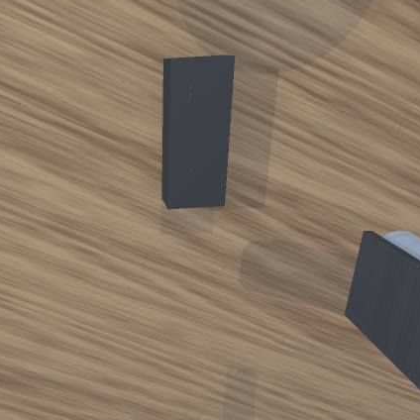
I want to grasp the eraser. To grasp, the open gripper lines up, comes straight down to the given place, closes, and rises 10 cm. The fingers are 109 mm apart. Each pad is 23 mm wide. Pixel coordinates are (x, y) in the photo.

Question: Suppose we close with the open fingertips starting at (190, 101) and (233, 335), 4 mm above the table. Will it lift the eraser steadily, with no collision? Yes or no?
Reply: No
